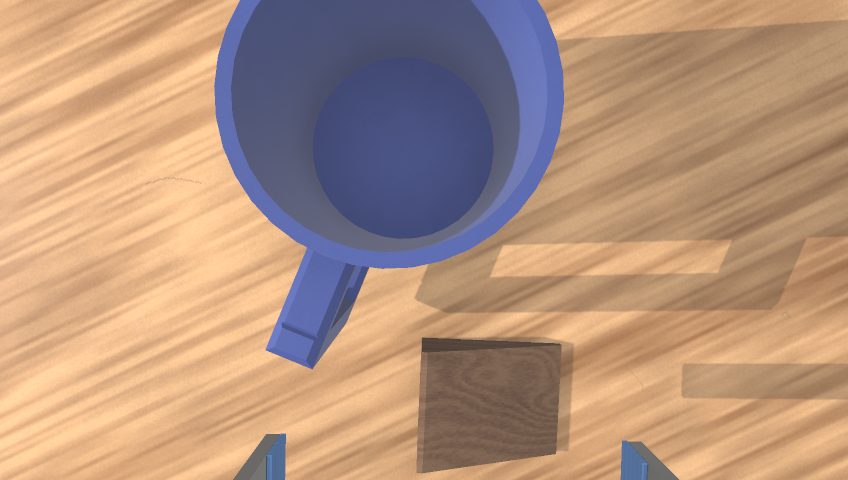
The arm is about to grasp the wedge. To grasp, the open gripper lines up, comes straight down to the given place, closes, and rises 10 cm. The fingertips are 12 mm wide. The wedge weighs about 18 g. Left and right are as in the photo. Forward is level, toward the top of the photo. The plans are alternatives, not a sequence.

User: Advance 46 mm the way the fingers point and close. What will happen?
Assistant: The fingers miss it, and close on air.

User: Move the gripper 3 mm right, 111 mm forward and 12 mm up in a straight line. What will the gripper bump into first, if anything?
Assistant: The mug

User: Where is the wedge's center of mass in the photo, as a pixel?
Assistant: [472, 400]

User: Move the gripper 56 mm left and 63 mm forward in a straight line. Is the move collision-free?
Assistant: No
